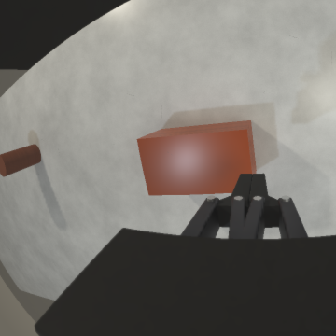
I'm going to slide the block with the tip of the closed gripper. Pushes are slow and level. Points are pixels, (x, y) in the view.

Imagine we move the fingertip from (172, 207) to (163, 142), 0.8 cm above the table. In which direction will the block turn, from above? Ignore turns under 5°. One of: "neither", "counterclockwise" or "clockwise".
clockwise

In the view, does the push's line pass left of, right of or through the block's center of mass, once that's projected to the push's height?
Left of it
